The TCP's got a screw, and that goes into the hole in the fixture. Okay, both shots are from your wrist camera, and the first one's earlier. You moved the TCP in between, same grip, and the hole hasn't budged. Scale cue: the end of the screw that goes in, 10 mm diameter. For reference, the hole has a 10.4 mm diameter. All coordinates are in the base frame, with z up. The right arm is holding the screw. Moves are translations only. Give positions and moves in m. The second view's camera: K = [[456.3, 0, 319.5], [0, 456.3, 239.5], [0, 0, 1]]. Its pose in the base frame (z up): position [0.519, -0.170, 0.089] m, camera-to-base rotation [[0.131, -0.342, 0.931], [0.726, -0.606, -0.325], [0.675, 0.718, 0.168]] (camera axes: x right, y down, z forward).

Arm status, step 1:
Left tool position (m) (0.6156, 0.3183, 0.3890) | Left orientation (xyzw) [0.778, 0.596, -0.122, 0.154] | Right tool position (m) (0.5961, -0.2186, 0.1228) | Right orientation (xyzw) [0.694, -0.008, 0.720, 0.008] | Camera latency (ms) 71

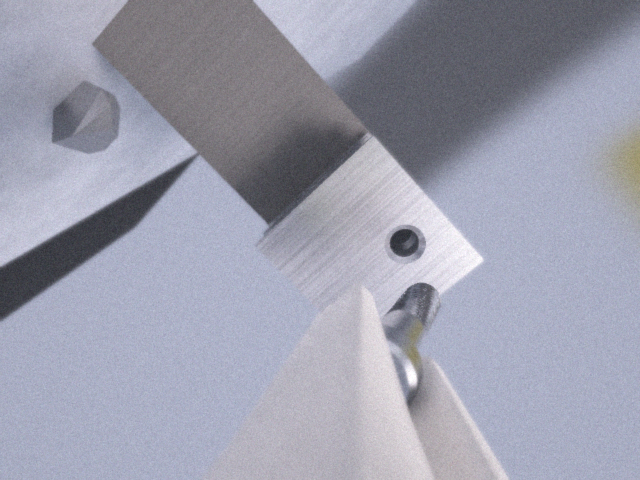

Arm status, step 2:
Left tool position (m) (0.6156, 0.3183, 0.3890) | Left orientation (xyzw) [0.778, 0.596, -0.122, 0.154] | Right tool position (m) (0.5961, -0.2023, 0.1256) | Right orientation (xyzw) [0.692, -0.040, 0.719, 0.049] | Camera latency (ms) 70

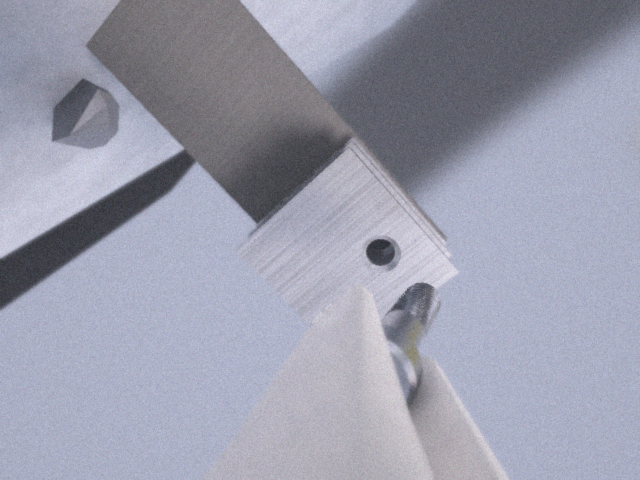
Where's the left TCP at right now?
(0.6156, 0.3183, 0.3890)
